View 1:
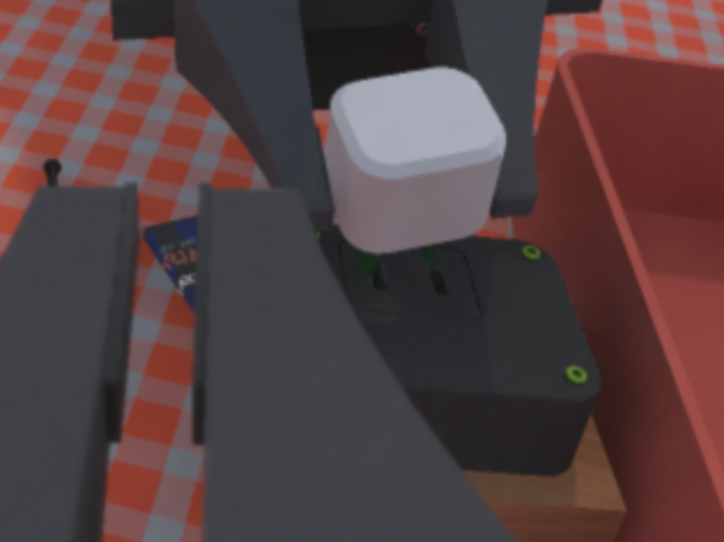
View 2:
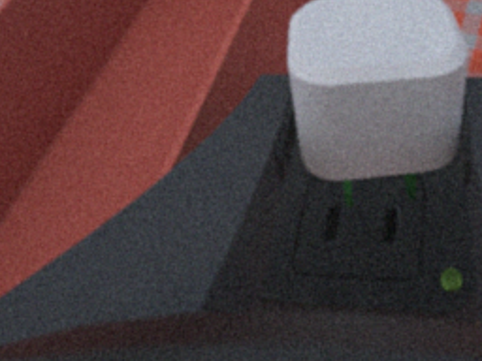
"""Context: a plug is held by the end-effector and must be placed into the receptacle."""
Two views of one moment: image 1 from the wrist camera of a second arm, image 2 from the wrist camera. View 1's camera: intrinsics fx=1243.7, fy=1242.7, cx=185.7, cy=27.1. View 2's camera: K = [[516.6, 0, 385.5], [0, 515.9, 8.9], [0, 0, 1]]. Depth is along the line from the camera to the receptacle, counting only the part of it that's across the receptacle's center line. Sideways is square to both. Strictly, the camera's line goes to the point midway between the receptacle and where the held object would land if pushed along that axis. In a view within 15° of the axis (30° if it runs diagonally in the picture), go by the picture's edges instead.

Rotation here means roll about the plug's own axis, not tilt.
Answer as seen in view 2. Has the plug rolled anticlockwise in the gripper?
Yes
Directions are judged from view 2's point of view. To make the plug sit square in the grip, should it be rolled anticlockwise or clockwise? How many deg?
9° clockwise
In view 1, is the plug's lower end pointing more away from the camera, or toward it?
Away
